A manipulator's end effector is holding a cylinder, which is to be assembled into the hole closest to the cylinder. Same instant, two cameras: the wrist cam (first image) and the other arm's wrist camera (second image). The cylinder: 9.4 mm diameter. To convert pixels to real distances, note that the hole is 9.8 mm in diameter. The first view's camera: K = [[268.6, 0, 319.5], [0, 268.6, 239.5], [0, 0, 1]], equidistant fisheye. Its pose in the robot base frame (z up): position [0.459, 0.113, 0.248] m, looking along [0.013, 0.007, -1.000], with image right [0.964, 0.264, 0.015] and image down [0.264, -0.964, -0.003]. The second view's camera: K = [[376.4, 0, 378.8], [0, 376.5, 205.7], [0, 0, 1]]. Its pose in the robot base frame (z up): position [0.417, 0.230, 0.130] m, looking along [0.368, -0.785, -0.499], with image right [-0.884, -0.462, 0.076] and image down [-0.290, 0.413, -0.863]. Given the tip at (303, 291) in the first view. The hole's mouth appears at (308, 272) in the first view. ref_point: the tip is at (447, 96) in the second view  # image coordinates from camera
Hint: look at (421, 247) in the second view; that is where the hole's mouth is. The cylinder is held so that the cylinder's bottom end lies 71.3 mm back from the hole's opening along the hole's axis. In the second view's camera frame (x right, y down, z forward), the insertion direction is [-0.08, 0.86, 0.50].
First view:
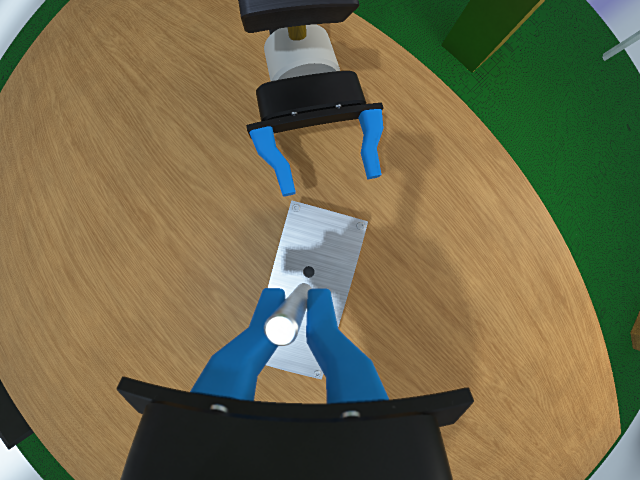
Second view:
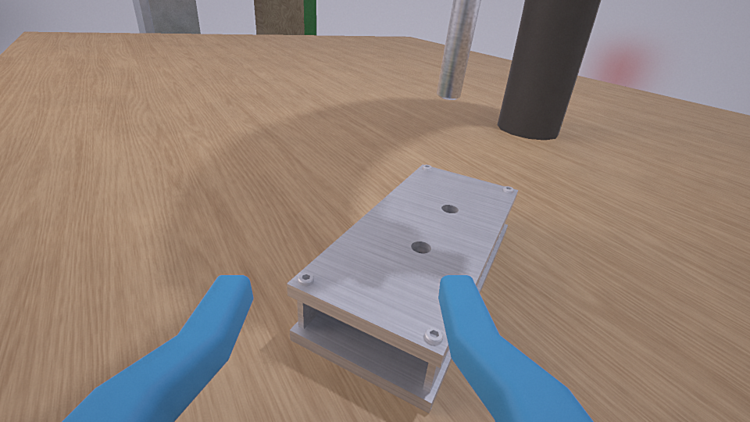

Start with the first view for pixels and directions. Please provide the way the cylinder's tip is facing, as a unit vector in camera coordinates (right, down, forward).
[0.02, 0.06, 1.00]

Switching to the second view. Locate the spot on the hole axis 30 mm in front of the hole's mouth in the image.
(430, 192)

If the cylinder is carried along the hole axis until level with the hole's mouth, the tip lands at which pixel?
(423, 244)

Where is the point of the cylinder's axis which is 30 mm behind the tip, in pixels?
(464, 11)

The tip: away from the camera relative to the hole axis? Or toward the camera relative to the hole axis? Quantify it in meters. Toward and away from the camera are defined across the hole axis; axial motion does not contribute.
away, 0.0027 m

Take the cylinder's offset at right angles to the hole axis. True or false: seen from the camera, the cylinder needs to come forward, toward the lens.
True

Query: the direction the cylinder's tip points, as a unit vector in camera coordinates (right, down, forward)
[-0.10, 0.83, 0.55]

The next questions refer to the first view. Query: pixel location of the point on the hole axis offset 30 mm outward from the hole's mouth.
(307, 276)

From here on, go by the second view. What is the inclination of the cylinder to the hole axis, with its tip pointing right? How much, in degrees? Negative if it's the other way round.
-2

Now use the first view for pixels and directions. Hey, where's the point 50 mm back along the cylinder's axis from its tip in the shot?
(294, 307)

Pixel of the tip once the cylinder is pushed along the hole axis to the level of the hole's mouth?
(307, 275)

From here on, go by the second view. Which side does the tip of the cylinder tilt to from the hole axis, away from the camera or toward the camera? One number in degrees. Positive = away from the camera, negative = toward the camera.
3

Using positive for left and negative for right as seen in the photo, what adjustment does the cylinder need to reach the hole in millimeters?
+0.9 mm

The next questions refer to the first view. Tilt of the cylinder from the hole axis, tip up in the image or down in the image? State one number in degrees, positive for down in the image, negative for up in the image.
3

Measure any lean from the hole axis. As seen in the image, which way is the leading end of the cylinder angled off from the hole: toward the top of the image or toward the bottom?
bottom
